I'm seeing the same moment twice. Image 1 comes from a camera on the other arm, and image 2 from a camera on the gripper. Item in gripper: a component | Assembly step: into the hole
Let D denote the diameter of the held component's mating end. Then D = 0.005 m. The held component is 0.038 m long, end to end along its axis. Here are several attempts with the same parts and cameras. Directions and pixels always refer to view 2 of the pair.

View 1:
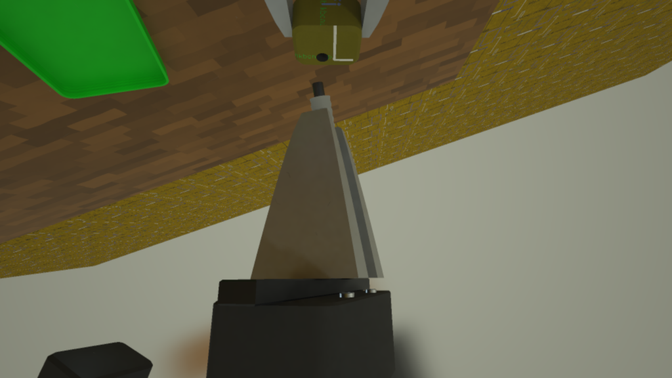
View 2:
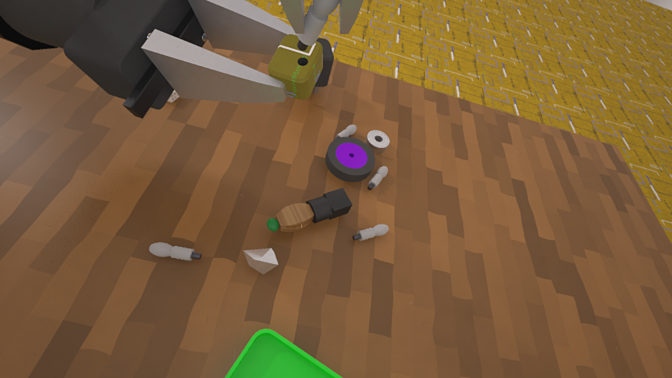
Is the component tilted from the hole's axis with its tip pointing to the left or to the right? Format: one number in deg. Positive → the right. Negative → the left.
-25
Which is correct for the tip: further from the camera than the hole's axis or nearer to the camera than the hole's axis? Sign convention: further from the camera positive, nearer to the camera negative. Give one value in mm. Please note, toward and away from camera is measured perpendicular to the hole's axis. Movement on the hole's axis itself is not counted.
-2.6
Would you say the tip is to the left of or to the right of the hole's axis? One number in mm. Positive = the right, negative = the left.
0.2

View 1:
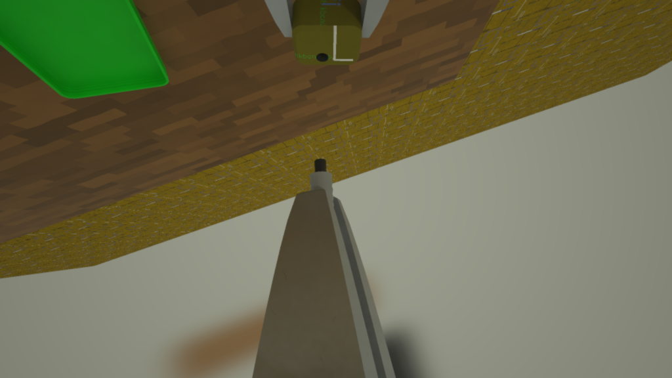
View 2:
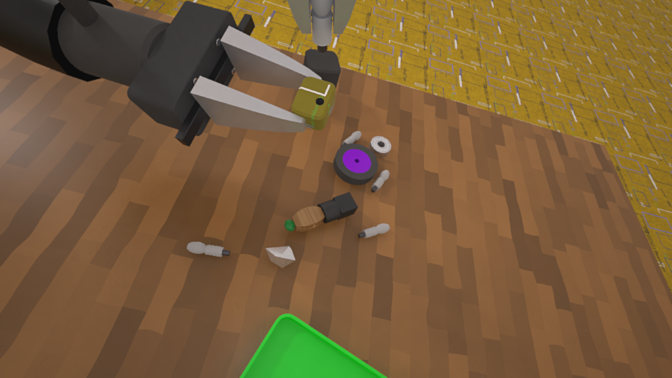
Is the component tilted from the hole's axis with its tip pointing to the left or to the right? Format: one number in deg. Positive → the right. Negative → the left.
-1
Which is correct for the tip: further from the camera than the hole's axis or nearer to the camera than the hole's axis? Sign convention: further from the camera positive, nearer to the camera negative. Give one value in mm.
-2.1
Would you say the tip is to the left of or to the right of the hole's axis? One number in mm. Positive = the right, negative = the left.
2.5
